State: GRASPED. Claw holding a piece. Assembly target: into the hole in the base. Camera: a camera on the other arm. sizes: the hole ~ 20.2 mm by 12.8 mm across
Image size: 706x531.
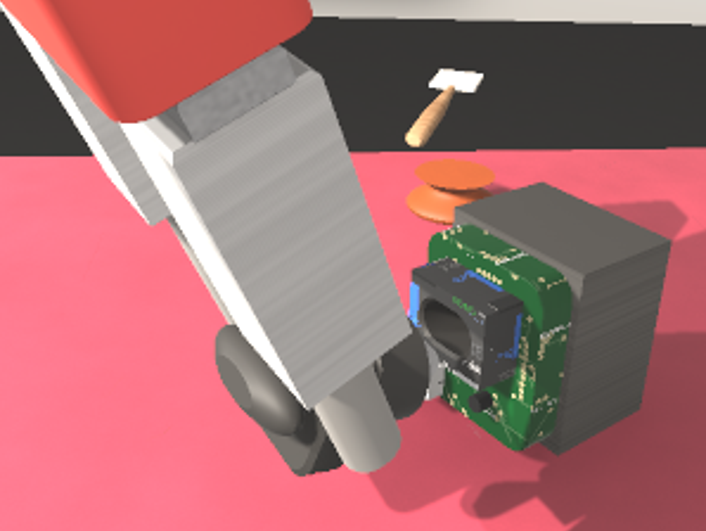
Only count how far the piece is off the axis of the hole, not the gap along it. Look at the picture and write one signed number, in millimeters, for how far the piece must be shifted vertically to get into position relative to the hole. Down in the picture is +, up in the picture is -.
-4.8 mm

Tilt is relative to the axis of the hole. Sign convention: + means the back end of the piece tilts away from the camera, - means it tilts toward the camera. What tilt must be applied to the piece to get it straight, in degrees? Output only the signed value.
+11

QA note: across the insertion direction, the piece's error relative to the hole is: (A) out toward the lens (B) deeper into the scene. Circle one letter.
A

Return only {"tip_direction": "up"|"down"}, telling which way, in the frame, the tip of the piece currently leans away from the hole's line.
{"tip_direction": "down"}

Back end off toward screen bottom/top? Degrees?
Toward screen top, 11°

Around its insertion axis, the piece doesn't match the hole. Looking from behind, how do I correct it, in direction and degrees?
Counter-clockwise by 11°

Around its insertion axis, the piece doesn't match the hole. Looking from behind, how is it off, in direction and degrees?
Clockwise by 11°
